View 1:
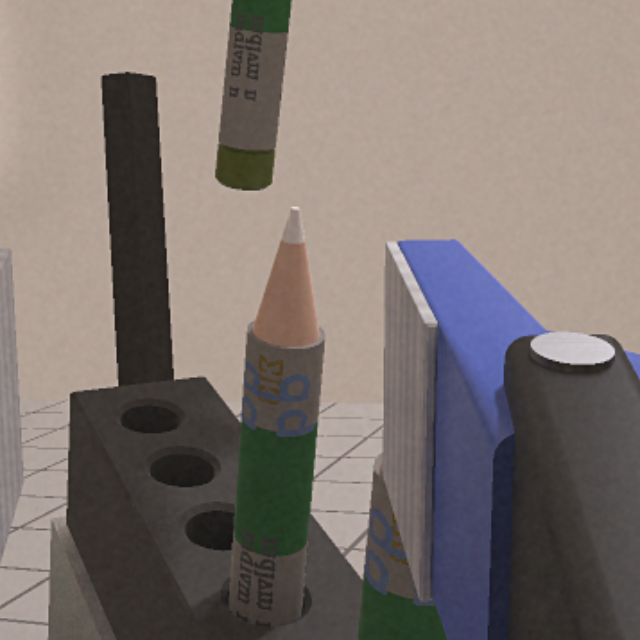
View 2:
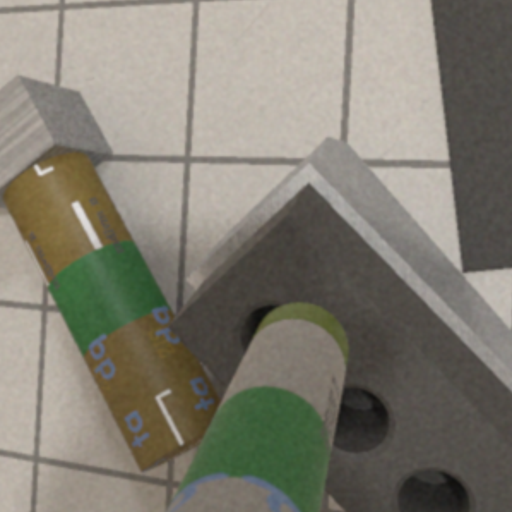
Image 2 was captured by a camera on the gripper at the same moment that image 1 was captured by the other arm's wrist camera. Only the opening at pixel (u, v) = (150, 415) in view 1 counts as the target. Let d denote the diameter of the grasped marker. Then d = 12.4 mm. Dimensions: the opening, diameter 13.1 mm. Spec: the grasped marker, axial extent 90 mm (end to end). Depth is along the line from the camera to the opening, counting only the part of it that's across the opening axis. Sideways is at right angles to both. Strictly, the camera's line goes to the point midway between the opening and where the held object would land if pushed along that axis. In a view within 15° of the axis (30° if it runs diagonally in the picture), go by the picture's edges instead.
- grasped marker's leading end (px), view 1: [243, 183]
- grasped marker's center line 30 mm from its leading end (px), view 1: [257, 45]
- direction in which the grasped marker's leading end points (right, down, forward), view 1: [-0.09, 0.97, 0.21]
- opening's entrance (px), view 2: [273, 340]
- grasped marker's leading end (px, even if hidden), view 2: [301, 345]
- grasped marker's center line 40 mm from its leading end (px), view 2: [260, 469]
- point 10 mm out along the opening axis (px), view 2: [265, 358]
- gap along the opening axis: 49.8 mm
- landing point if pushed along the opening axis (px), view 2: [336, 254]
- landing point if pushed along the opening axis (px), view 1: [229, 395]
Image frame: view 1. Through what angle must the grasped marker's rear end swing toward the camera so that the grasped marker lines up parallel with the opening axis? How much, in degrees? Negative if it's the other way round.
1
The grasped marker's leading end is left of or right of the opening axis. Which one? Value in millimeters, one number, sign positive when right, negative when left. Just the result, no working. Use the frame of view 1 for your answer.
17.1
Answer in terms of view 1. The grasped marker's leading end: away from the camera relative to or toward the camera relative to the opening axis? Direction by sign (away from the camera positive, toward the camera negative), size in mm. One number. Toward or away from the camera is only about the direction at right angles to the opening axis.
11.1
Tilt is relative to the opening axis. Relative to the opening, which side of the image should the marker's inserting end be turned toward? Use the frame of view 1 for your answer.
Right
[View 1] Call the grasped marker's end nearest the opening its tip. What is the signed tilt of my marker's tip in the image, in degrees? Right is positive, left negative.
-2°
